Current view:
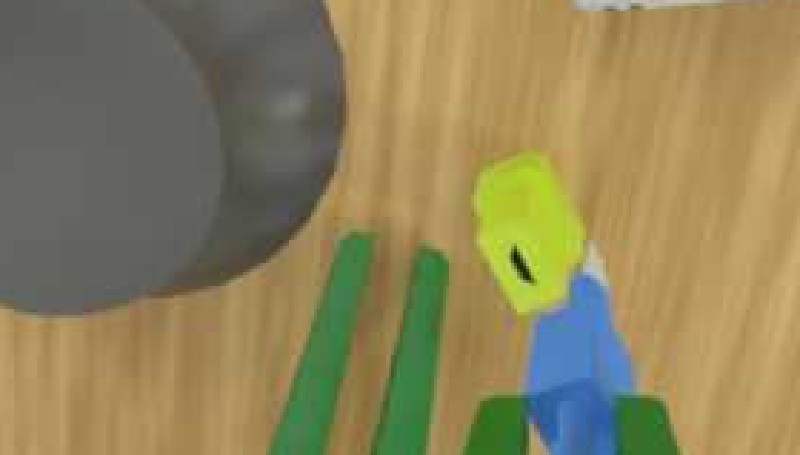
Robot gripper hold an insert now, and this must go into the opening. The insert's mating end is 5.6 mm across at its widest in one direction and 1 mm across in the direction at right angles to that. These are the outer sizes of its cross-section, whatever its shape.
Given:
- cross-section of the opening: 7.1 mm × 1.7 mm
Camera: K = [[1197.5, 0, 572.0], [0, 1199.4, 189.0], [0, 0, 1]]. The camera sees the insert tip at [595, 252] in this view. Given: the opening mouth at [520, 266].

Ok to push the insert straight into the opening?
No. Tilt the insert's tail end 2° closer to the camera, pivoting on its tip. Turn it 2° counterclockwise, as seen from its tail end. Move the insert 9.6 mm left and 5.0 mm farther from the camera. Then guide it straight in.
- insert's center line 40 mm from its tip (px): [577, 436]
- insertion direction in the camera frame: [0.04, -0.37, 0.93]
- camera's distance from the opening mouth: 16.2 cm
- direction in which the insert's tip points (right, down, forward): [0.06, -0.41, 0.91]
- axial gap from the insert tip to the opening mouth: 3.5 mm
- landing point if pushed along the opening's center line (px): [596, 241]
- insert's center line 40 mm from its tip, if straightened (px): [587, 422]
